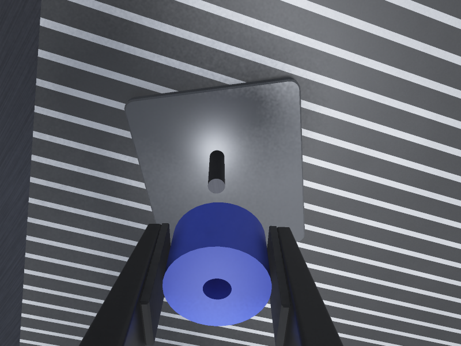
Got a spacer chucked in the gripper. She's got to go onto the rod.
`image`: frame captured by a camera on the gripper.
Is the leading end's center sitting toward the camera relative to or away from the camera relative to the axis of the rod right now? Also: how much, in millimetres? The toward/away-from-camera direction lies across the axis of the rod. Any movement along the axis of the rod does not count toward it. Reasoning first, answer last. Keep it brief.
Leading end at [219, 240], rod at [216, 186]
Gap along the axis ≈ 35.5 mm
Pushed straight on, it lands at [219, 184]
Its miss has a component of 1.5 px toward the camera
Scale that way ≈ 2.1 px/mm
Offset = 1.5 / 2.1 = 0.7 mm
=> Toward, 0.7 mm
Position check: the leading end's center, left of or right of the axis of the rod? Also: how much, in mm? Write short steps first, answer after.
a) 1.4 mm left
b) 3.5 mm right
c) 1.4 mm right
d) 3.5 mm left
Leading end at [219, 240], rod at [216, 186]
Gap along the axis ≈ 35.5 mm
Pushed straight on, it lands at [219, 184]
Its miss has a component of 3.3 px right
Scale that way ≈ 2.44 px/mm
Offset = 3.3 / 2.44 = 1.4 mm
=> c
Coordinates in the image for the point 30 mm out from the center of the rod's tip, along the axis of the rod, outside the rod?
[215, 231]
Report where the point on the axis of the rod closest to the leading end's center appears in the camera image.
[215, 242]
